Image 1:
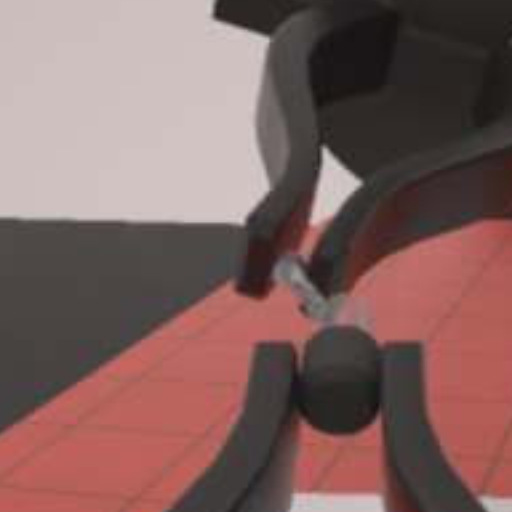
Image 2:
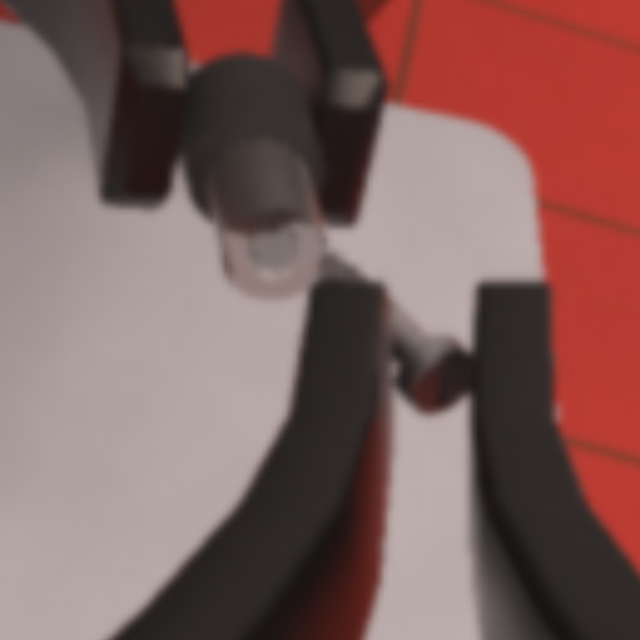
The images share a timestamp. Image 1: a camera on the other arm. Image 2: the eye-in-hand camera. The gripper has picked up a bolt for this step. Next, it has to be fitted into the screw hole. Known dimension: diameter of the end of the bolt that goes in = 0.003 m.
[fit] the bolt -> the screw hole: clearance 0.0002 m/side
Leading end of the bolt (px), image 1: [318, 310]
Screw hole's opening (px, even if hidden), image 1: [346, 317]
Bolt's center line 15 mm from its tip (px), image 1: [288, 268]
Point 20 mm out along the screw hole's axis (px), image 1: [351, 258]
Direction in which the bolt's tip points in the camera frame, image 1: [0.35, 0.50, -0.79]
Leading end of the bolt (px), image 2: [332, 264]
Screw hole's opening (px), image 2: [275, 255]
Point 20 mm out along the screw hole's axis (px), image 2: [314, 411]
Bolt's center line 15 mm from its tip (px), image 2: [439, 377]
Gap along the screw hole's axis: 1.4 mm
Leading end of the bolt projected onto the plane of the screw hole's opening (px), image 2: [330, 254]
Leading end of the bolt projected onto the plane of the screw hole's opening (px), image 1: [318, 314]

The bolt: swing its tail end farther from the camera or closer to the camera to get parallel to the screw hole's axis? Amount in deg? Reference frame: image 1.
Closer, 3 deg

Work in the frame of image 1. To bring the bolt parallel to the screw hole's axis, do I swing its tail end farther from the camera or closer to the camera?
Closer

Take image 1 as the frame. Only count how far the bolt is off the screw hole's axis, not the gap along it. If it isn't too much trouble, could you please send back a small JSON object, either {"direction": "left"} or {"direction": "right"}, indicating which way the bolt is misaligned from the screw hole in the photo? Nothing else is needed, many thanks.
{"direction": "left"}

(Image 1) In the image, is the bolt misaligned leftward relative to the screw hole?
Yes

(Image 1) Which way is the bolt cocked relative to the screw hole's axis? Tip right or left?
Right

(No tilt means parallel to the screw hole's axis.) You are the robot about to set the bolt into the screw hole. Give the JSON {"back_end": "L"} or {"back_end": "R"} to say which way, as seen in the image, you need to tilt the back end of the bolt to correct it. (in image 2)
{"back_end": "L"}

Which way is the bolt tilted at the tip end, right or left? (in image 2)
Left

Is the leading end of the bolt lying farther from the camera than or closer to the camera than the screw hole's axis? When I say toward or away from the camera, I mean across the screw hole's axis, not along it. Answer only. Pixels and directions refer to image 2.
Farther
